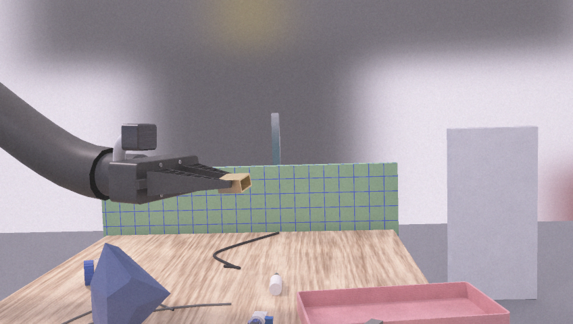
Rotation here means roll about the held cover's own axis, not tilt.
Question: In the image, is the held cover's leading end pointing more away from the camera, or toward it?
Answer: toward

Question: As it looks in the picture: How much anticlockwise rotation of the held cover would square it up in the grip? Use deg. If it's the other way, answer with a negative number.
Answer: -12.0
